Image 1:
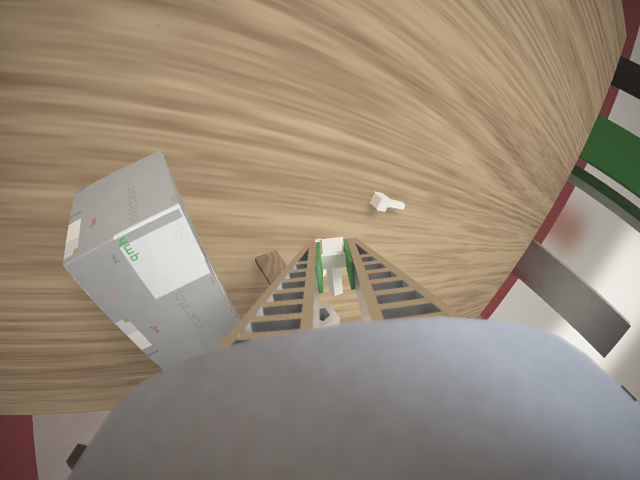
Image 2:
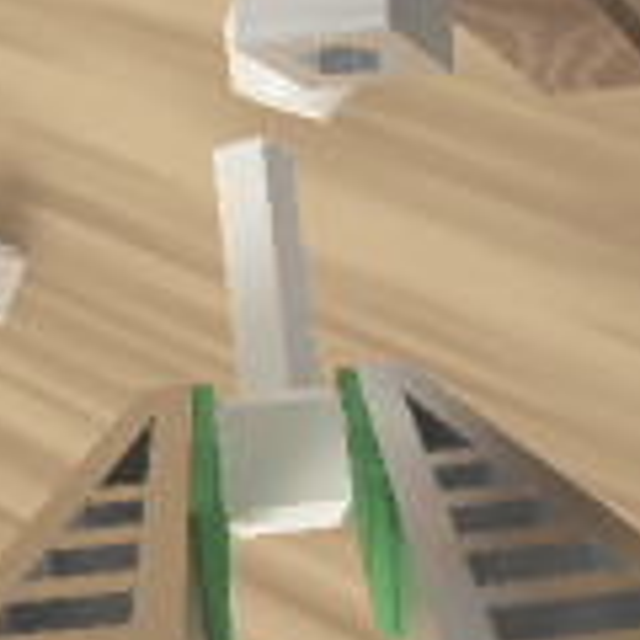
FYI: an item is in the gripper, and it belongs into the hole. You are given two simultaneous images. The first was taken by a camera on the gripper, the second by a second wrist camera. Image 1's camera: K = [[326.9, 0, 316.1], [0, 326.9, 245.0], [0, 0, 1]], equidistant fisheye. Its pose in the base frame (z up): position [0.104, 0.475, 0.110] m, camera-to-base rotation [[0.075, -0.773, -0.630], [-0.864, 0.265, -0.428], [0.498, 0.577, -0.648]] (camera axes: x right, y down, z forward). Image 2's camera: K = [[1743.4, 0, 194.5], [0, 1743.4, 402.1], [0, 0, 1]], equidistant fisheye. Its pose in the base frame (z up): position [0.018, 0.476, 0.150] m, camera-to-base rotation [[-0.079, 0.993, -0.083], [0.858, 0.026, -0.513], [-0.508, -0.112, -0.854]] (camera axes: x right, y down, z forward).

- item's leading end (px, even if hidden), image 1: (336, 290)
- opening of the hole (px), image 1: (321, 314)
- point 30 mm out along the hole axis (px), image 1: (323, 272)
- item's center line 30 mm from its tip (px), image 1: (332, 249)
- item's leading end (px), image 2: (247, 148)
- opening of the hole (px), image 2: (345, 60)
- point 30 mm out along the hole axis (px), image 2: (340, 426)
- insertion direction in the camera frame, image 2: [0.03, -0.99, 0.11]
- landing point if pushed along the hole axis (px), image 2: (249, 97)
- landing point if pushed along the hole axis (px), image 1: (335, 296)
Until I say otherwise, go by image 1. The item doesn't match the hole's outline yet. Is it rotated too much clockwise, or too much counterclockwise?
It's rotated too much clockwise.
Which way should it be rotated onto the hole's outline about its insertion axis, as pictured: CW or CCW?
CCW
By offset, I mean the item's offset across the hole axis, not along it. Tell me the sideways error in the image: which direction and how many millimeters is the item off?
Right, 6.6 mm
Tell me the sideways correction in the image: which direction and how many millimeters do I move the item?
Left, 6.6 mm
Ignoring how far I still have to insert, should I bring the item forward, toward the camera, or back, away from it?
I should bring it forward.
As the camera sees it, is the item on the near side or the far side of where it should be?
the far side
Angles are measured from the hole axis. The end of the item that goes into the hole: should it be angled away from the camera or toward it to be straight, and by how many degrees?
Toward the camera, 5°
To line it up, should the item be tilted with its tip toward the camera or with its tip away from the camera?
Tilt it 5° with its tip toward the camera.
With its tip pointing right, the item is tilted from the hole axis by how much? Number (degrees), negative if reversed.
7
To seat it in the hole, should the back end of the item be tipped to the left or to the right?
right
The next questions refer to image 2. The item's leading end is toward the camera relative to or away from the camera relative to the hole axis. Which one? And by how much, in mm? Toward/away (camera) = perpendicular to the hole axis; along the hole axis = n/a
away, 11.1 mm
